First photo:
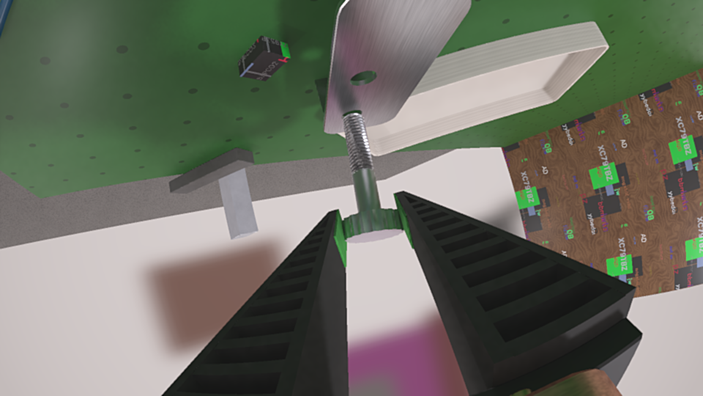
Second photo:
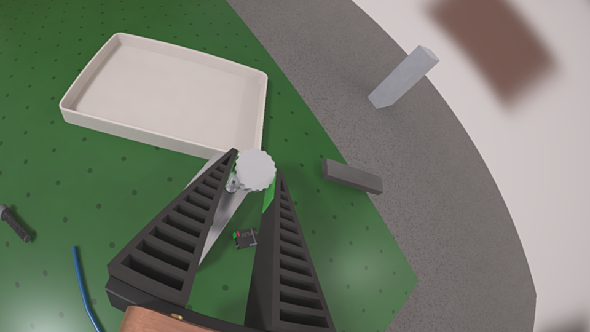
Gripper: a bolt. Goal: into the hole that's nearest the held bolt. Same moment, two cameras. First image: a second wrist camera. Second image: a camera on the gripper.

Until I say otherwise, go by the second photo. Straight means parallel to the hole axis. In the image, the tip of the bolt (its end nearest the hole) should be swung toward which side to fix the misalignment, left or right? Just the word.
right
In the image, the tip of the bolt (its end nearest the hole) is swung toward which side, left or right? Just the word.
left
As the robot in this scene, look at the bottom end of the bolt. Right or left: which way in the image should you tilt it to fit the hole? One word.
right
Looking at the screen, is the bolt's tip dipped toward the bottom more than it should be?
No
